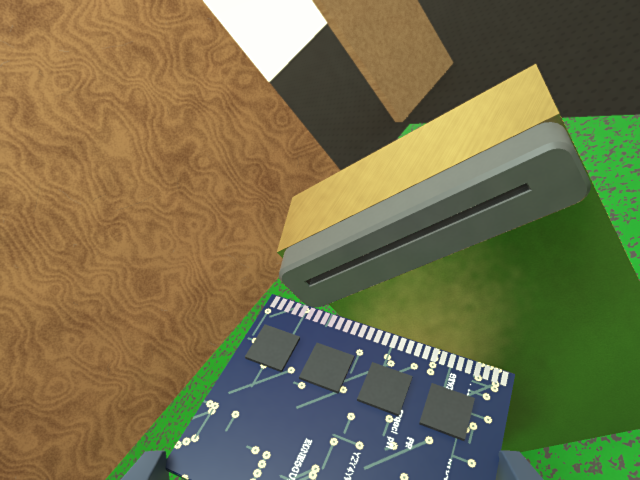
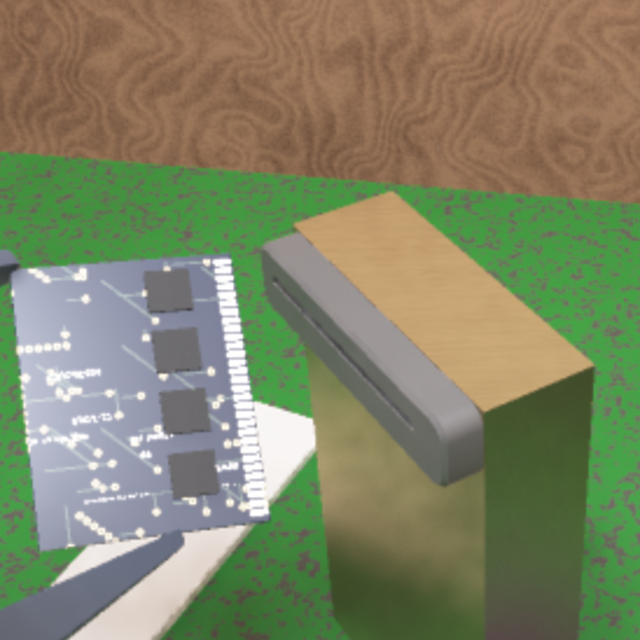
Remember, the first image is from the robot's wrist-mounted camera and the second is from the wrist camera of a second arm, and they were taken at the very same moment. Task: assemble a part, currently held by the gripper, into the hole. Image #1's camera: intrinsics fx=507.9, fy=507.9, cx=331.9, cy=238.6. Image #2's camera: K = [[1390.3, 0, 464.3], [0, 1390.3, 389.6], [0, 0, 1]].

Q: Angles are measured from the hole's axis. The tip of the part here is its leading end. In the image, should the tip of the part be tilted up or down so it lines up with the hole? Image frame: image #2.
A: up
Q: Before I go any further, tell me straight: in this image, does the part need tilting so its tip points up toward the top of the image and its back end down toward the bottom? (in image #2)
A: Yes
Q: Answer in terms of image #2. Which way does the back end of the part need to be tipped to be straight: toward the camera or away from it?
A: The back end needs to be tipped toward the camera.
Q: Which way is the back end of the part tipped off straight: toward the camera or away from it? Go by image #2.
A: The back end is tipped away from the camera.
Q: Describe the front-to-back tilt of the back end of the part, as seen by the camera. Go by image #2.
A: Leaning away from the camera
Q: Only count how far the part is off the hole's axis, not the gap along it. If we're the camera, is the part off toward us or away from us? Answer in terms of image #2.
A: away from us
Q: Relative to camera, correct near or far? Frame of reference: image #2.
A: Near
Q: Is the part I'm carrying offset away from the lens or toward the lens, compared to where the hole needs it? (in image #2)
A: It's offset away from the lens.
